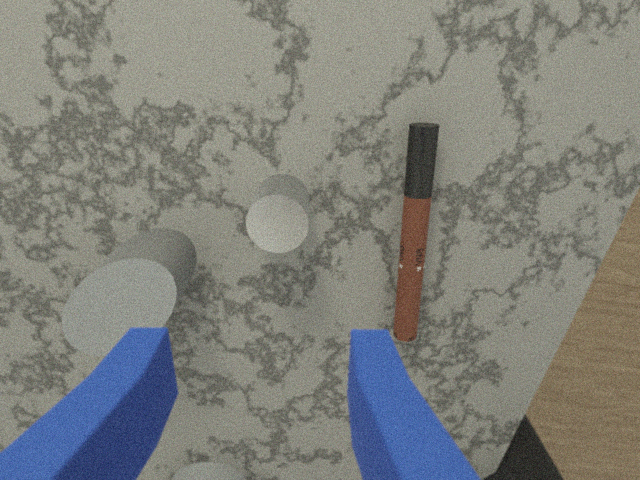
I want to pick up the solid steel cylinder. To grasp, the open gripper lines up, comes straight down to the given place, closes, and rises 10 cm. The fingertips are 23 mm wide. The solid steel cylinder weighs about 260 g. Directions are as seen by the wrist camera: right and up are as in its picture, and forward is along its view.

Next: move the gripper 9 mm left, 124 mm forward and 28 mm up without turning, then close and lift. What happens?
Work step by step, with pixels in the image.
Open fingertips: (235, 249) and (318, 249)
Their height above the table: 26 mm
Way in: clear.
The fingers overlap it by 14 mm from their tips.
They meet a corner or a slope.
That's too steep for friction to hold.
Answer: It slips out as the fingers close.

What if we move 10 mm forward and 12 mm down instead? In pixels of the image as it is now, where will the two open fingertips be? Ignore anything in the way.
(185, 393) and (346, 394)

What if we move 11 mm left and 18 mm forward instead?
(158, 345) and (309, 346)

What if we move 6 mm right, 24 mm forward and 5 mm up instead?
(217, 324) and (361, 325)
